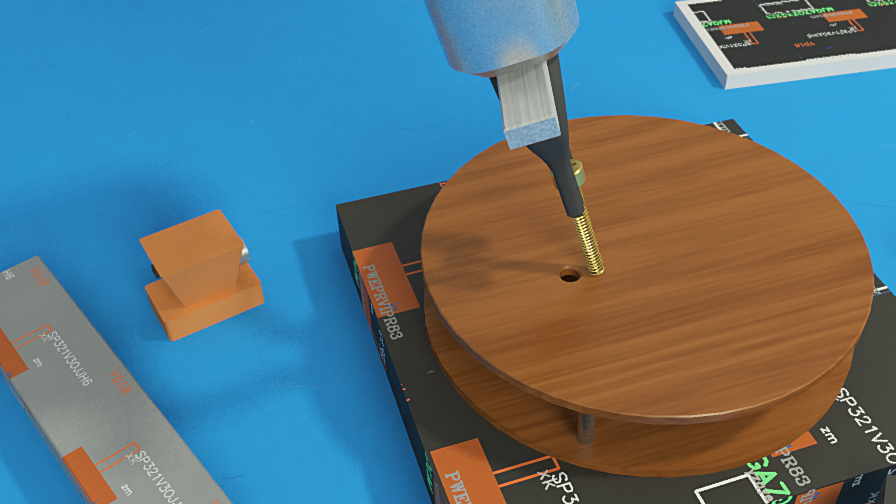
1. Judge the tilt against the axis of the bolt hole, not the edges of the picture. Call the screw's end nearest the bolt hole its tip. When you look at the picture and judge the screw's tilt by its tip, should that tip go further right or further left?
The tip should go further left.

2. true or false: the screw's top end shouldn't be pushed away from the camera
true

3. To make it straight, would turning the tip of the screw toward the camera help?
No

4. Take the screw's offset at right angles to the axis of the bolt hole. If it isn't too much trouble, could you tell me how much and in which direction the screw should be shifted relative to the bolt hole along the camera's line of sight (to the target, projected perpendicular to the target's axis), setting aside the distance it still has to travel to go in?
1.6 mm toward the camera

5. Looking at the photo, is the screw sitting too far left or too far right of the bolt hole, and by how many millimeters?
Too far right, 8.2 mm

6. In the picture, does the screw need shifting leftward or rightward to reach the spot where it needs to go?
It needs shifting leftward.

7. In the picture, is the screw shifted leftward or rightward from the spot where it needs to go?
It's shifted rightward.
